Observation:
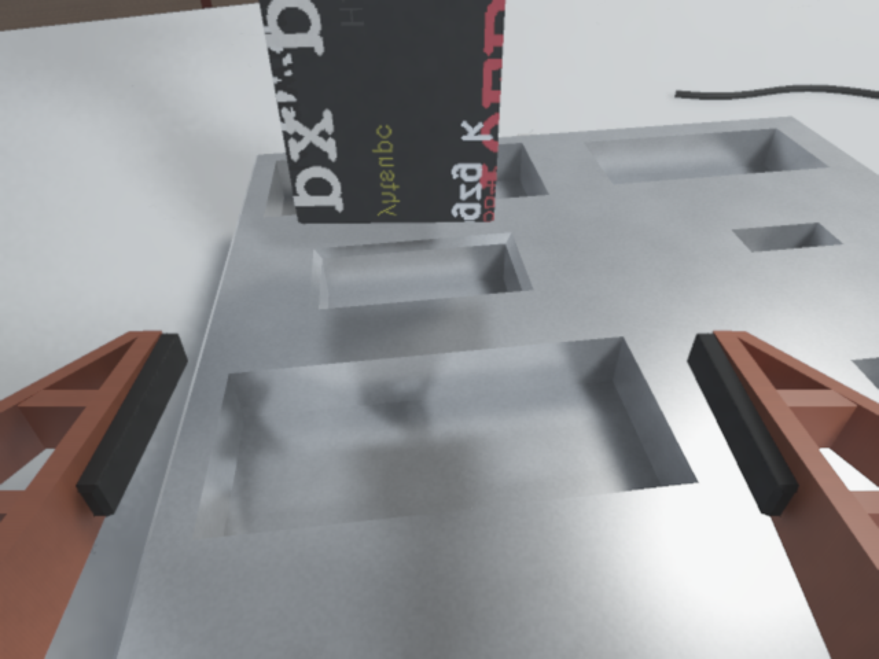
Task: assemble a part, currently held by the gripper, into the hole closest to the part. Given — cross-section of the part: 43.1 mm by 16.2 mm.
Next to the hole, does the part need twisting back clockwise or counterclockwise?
counterclockwise

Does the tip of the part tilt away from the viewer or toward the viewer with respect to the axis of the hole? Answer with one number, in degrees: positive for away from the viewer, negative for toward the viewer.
-2

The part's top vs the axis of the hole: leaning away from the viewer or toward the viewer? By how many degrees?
2 degrees away

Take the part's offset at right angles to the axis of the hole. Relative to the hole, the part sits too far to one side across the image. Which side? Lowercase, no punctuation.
left

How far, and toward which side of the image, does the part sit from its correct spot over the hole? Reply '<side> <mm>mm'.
left 3.7mm

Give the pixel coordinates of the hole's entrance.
(417, 268)

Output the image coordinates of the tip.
(398, 208)

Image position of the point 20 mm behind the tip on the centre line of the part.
(393, 121)

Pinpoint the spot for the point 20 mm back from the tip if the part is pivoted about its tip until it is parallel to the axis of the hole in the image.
(391, 122)
